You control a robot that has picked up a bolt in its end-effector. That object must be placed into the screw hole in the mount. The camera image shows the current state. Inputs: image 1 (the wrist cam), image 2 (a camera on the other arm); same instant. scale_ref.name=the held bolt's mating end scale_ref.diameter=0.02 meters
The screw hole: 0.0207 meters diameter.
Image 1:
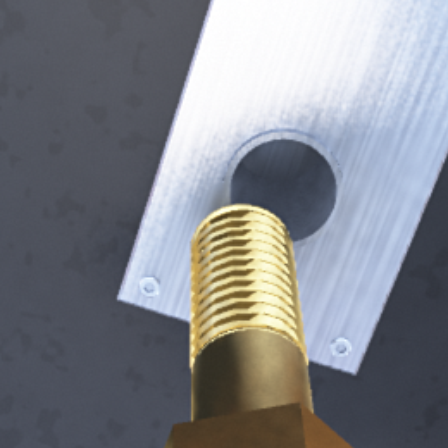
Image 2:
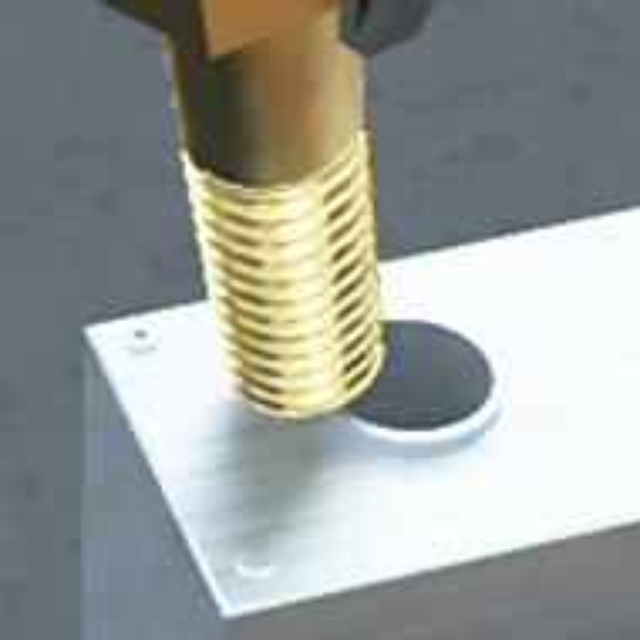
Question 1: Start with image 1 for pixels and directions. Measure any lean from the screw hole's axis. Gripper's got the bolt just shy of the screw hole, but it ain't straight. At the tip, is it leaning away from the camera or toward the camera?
Toward
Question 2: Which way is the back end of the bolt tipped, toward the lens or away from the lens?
Away from the lens
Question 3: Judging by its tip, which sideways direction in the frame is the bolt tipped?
Left
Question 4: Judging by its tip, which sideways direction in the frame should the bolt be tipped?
Right
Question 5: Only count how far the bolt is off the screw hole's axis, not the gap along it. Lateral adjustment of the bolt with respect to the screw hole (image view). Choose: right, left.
Right
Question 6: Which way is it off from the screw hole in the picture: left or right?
Left
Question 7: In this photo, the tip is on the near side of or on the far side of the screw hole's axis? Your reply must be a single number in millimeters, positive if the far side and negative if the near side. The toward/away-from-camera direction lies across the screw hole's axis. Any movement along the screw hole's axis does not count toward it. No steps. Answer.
9.9
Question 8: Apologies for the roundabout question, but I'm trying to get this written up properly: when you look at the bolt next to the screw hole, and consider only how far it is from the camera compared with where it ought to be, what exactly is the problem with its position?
It's too far from the camera
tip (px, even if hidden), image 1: (241, 245)
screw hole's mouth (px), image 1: (283, 191)
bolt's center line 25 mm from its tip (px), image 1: (246, 322)
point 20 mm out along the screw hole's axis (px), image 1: (285, 222)
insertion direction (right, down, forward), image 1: [0.00, -0.39, 0.92]
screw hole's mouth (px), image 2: (408, 374)
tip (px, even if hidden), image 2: (303, 353)
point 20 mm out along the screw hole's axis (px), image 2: (429, 237)
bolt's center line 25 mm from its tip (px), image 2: (284, 211)
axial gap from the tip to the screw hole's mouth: 2.7 mm
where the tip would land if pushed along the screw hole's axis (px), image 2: (301, 371)
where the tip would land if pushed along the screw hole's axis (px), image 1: (241, 241)
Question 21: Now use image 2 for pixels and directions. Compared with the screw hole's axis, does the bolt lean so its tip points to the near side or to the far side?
far side
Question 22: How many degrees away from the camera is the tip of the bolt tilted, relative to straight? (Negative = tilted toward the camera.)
13°
